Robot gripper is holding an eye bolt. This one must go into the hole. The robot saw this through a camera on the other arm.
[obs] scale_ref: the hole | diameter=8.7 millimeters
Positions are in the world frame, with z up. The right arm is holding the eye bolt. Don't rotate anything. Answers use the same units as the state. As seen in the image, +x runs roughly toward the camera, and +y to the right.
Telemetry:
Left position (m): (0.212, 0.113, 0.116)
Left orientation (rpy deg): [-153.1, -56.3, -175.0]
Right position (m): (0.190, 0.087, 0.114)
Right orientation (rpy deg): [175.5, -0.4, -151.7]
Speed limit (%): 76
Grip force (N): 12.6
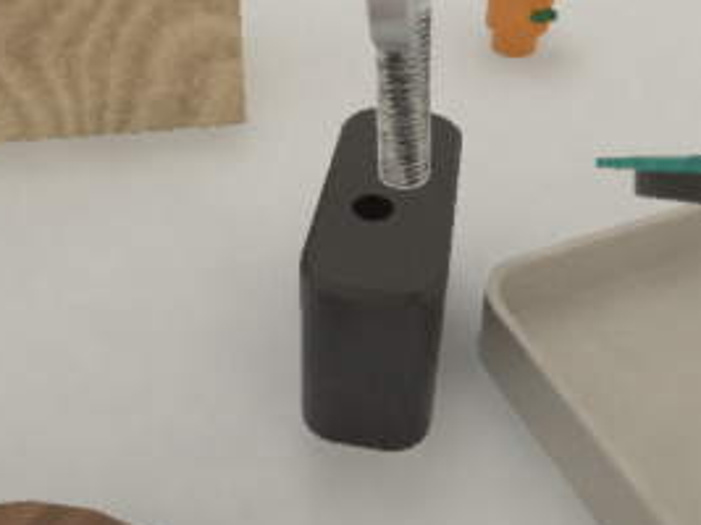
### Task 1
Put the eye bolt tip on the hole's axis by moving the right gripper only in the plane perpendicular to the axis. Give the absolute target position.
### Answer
(0.161, 0.082, 0.114)
